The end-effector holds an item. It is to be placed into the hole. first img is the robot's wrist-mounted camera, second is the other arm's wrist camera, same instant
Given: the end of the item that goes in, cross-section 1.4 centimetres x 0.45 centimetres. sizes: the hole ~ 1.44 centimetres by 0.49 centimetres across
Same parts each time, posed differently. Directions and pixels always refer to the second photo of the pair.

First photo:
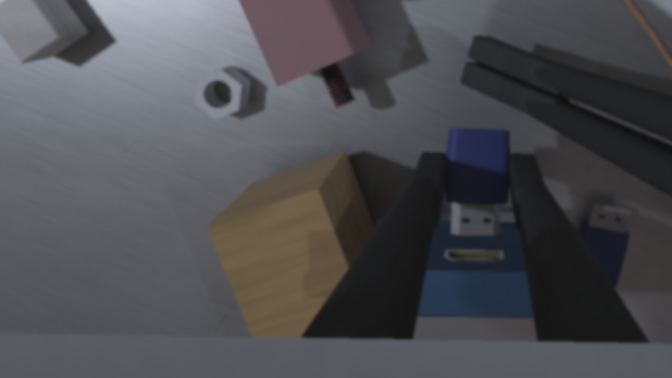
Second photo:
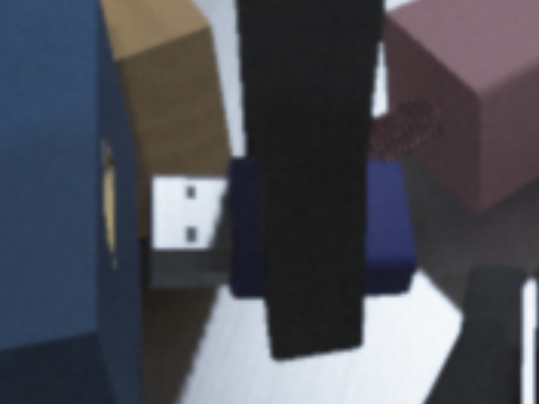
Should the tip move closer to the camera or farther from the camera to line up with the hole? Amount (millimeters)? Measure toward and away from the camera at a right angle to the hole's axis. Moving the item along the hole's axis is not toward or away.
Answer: closer, 4.0 mm
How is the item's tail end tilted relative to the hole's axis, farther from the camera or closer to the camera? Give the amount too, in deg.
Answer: farther, 9°
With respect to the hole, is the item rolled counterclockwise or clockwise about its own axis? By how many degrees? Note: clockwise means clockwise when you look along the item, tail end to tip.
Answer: counterclockwise, 6°
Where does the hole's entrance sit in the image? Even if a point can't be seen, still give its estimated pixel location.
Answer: (109, 194)
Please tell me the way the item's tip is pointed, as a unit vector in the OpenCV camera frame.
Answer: [-0.94, -0.08, -0.35]

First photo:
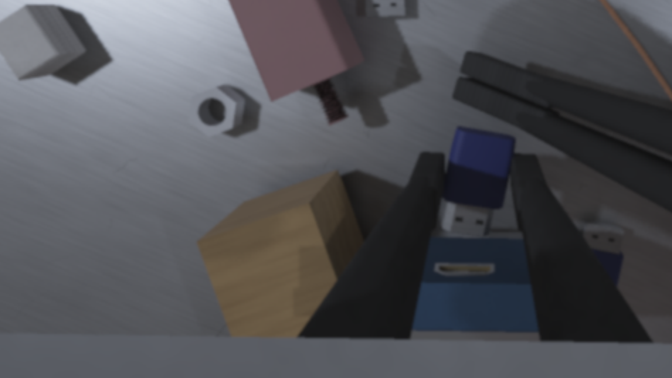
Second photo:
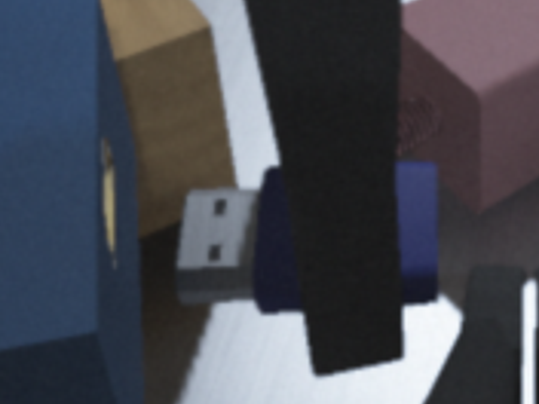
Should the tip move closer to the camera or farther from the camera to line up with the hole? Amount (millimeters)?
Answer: closer, 7.2 mm
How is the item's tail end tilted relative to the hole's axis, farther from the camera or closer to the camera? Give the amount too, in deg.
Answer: closer, 8°
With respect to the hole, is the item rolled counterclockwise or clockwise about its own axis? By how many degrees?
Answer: counterclockwise, 9°
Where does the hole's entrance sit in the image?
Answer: (109, 194)
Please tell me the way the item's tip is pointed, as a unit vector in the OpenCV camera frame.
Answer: [-1.00, 0.03, -0.07]
